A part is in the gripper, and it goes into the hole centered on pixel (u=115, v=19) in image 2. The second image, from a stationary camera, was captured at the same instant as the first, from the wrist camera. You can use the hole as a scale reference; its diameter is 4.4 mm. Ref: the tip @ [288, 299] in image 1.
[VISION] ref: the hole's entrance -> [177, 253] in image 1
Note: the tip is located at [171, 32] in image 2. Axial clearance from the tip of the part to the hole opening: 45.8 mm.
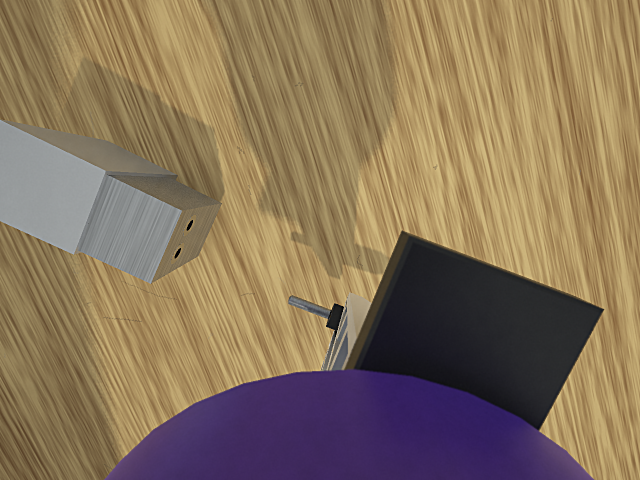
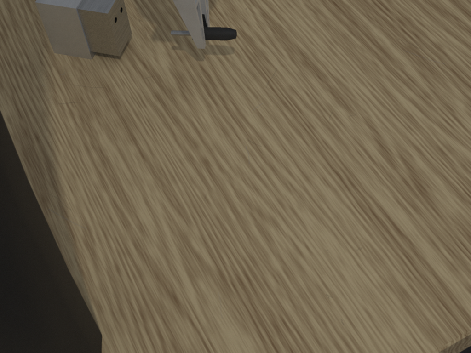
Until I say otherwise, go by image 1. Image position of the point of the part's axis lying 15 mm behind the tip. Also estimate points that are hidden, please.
[323, 312]
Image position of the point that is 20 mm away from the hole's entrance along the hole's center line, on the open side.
[226, 276]
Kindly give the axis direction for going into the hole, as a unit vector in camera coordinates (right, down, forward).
[-0.89, -0.44, -0.09]
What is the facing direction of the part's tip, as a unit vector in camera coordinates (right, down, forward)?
[-0.93, -0.36, 0.00]
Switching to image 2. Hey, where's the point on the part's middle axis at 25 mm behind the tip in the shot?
[201, 33]
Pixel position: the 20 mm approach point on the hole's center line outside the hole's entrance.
[139, 23]
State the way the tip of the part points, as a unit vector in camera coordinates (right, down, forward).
[-0.97, -0.06, 0.22]
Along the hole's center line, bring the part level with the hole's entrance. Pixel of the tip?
[117, 24]
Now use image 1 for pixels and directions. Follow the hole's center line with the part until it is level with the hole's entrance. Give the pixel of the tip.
[183, 249]
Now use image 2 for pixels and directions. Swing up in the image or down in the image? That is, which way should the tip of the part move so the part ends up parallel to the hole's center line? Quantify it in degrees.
up, 7°
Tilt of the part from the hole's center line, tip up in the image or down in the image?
down
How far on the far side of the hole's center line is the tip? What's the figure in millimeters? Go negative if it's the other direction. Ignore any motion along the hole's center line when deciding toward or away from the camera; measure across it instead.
3.9
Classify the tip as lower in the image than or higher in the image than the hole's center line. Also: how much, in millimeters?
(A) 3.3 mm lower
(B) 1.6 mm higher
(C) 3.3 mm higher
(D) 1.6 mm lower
A
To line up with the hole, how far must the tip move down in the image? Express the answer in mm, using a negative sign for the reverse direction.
-3.3
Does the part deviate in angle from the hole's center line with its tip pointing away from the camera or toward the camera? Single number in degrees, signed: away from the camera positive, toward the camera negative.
-1
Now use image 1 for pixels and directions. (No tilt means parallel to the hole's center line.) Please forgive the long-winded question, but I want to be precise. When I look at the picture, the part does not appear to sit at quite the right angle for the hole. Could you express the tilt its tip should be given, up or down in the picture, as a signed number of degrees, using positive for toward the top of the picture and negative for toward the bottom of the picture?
+4°
